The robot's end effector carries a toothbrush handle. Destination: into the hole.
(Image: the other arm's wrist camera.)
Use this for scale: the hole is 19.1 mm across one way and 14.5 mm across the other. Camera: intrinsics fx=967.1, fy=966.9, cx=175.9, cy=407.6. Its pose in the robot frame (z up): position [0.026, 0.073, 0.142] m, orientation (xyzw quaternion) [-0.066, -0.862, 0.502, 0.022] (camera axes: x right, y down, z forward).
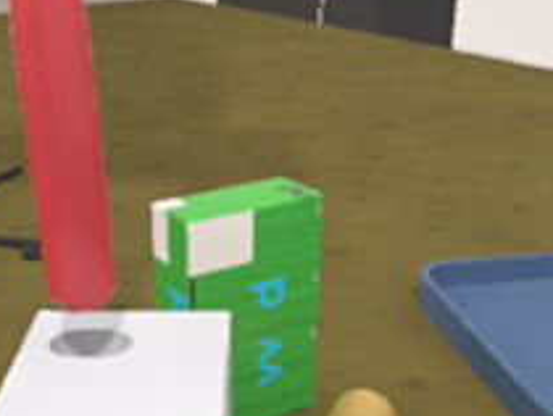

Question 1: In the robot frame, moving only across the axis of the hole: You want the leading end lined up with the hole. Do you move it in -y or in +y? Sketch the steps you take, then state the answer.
Move right ≈ 0.7 mm, along [-1.00, 0.02, 0.00]
Move away from the camera ≈ 3.3 mm, along [-0.02, -1.00, 0.00]
y: 0.7 × 0.02 + 3.3 × -1.0 = -3.3 mm
Answer: -y
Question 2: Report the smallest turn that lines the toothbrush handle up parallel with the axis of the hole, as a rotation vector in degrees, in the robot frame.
[-1, -2, 0]
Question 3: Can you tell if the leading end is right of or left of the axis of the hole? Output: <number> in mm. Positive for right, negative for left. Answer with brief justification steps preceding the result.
Leading end at x=84, y=305, hole at x=90, y=342
Gap along the axis ≈ 10.6 mm
Pushed straight in, it lands at x=88, y=349
Its miss has a component of 3.0 px left
Scale that way ≈ 4.52 px/mm
Offset = 3.0 / 4.52 = 0.7 mm
Answer: -0.7
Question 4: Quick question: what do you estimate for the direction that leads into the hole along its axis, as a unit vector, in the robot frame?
[0.00, 0.00, -1.00]
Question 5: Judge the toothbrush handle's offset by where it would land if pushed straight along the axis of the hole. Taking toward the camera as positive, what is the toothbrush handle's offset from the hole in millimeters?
3.3 mm
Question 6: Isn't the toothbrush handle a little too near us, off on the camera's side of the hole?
Yes
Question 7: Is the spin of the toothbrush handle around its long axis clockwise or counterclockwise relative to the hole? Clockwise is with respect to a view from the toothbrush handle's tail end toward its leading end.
Counterclockwise
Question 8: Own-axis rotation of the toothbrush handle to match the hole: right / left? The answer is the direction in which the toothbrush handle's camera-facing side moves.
Left
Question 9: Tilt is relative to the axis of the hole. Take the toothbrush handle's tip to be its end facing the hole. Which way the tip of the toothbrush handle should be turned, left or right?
It should be turned to the left.
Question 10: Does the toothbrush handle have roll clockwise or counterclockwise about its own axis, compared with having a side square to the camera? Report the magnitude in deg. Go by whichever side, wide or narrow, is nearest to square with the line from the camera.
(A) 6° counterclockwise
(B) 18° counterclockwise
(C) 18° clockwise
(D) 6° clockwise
B
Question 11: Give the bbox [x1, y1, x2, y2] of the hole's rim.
[48, 329, 133, 357]
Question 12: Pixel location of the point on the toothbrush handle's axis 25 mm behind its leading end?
x=70, y=191
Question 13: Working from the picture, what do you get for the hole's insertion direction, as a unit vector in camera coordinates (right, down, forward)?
[0.03, 0.87, 0.50]
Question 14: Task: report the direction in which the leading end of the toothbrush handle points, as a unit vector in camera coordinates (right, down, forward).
[0.07, 0.87, 0.49]
